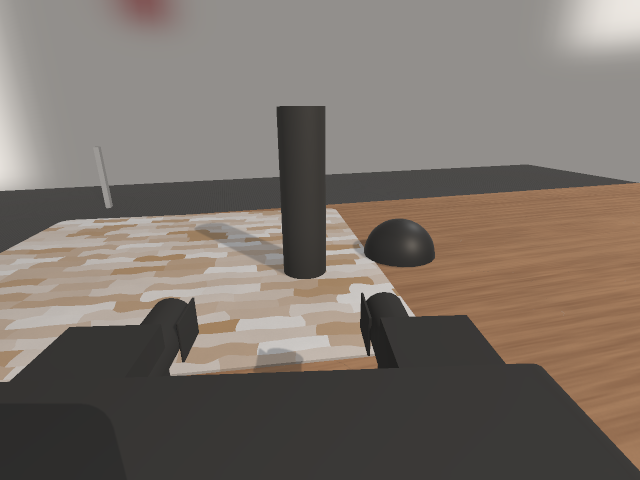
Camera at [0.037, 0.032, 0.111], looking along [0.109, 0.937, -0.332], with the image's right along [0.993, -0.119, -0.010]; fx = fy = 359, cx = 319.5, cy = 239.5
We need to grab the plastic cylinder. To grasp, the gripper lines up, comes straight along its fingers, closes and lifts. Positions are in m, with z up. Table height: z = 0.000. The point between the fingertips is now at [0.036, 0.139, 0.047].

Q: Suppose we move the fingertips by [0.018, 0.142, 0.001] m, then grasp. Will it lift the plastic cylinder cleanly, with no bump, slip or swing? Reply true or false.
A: true
